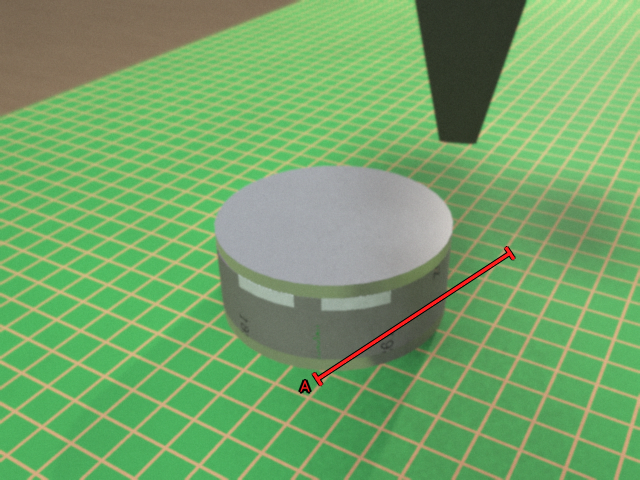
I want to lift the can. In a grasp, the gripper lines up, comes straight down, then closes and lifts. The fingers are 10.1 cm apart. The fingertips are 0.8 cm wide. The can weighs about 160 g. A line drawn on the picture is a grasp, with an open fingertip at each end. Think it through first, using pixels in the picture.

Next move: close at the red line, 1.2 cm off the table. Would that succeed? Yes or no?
Open fingertips: (317, 379) and (509, 253)
Way in: clear.
The fingers overlap it by 2.3 cm from their tips.
They meet a corner or a slope.
That's too steep for friction to hold.
Answer: No
